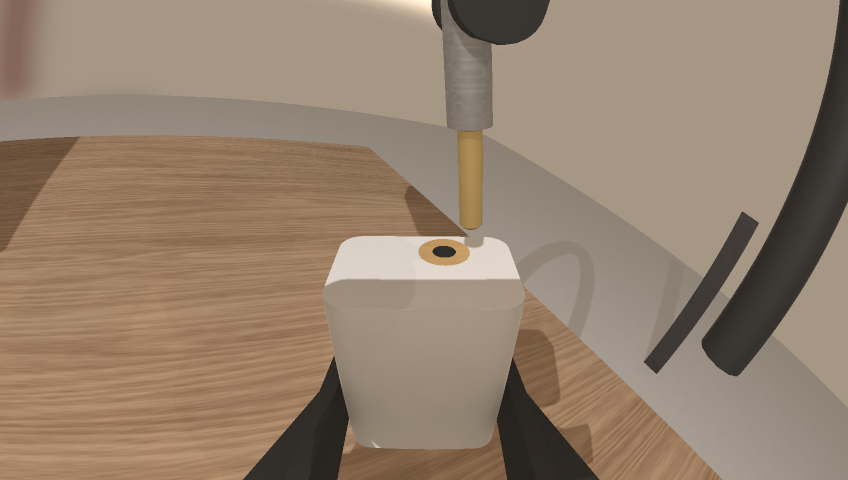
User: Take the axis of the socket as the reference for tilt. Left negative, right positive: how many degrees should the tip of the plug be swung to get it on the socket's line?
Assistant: -4°
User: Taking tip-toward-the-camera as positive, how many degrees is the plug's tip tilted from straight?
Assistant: -2 degrees
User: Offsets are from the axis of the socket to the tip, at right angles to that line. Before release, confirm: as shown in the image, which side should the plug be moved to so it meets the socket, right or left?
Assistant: Left
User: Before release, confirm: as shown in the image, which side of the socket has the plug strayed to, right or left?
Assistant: Right
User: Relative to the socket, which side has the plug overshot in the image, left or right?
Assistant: Right
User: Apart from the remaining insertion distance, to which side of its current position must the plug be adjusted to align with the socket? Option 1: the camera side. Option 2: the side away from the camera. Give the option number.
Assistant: 2
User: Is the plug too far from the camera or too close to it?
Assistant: Too close to the camera, by 3.9 mm.
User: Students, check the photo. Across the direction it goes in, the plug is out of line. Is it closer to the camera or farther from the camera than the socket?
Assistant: Closer
